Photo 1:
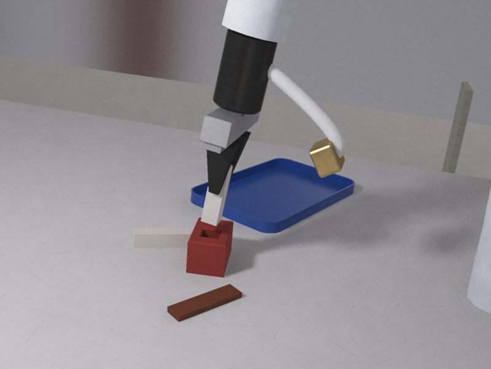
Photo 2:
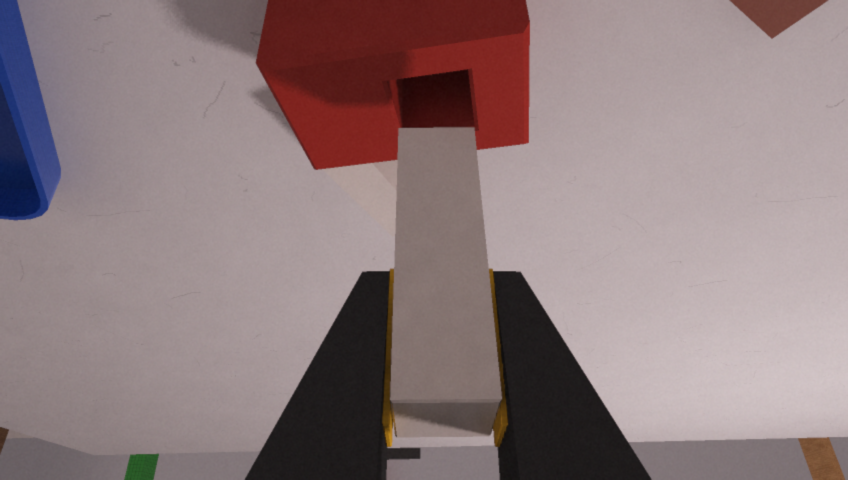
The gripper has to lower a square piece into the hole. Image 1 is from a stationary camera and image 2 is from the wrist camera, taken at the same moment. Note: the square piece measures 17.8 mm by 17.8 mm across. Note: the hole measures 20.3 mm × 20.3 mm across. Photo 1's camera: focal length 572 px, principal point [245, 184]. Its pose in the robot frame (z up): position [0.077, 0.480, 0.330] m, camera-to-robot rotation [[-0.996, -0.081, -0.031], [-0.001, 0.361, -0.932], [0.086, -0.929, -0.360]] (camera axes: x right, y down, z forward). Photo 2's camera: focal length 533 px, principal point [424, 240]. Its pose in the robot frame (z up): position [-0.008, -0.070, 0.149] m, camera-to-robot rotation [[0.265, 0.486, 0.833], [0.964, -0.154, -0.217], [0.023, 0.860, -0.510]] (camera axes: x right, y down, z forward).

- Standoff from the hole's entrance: 15 mm

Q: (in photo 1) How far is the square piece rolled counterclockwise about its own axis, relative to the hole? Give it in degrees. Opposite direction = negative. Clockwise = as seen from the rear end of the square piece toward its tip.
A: -9

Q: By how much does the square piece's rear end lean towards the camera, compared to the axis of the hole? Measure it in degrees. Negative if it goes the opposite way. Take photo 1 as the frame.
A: 1
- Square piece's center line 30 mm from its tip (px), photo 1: [216, 196]
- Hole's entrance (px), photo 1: [210, 233]
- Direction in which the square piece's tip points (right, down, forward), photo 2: [-0.01, -0.79, 0.61]
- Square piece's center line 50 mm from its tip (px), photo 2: [441, 335]
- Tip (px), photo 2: [435, 154]
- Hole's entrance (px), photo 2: [433, 107]
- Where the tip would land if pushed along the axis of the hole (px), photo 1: [210, 233]
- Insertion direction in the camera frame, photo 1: [-0.09, 0.93, 0.36]
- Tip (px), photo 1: [210, 220]
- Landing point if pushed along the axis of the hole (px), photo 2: [433, 109]
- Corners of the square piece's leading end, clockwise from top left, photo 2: [398, 126], [474, 126], [469, 179], [401, 180]
